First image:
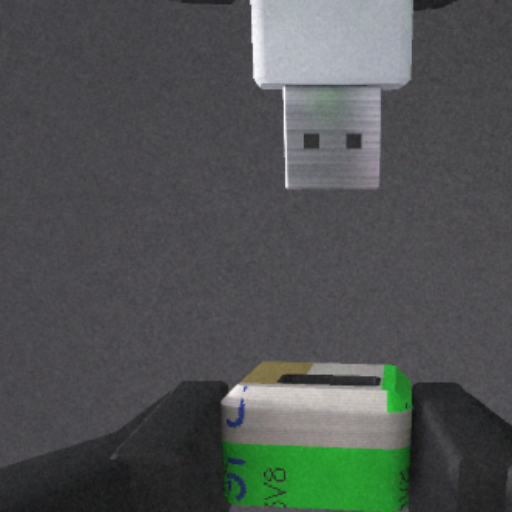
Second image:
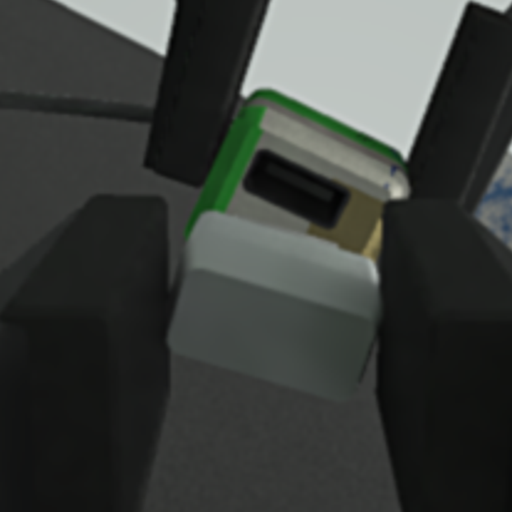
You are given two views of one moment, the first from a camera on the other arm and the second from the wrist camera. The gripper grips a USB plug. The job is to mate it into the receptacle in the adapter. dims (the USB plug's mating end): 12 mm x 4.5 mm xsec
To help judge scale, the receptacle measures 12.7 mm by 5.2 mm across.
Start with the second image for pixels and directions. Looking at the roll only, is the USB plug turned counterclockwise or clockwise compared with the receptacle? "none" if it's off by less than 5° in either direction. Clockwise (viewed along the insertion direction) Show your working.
Across its tip, its midline runs from [230, 231] to [332, 262]
Matched to the receptacle, that would run from [233, 224] to [329, 269]
So it's rolled about 8° counterclockwise
So: counterclockwise
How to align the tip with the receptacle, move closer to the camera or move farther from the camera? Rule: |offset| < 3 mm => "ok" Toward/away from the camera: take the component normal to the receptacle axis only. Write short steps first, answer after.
The second image: tip at [281, 247], receptacle at [296, 189]
The first image: tip at [332, 188], receptacle at [329, 380]
Let g be the gap along the axis, d the offset away from the second image's camera, and s the offset to the right in the second image
s ≈ -0.1 mm
In the second image it looks 6.7 mm out along the axis: 0.26 g + 0.97 d = 6.7
In the first image it looks 24.8 mm out along the axis: 0.98 g + 0.2 d - 0.02 s = 24.8
Solving: g = 25.3 mm, d = 0.1 mm
So: ok
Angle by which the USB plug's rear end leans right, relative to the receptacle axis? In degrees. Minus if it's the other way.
2
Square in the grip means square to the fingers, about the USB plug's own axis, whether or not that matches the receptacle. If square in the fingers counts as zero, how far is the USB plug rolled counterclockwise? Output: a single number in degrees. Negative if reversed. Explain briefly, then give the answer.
Across its tip, its midline runs from [230, 231] to [332, 262]
Square in the fingers, that would run from [228, 246] to [334, 248]
So it's rolled about 16° clockwise
So: -16
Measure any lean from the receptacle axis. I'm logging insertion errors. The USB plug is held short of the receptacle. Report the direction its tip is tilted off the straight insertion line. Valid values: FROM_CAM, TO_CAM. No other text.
FROM_CAM
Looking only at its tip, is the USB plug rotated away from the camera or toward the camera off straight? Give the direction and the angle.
Away from the camera, 5°
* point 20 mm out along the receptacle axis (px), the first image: [331, 231]
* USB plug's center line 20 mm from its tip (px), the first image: [331, 13]
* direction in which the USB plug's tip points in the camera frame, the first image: [0.00, 0.94, 0.34]
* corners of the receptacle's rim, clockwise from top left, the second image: [261, 151], [347, 192], [330, 226], [245, 186]
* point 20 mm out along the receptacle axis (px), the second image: [286, 233]
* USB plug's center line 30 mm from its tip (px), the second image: [272, 325]
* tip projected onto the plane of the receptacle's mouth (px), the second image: [295, 189]
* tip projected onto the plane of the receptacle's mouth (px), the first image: [330, 380]
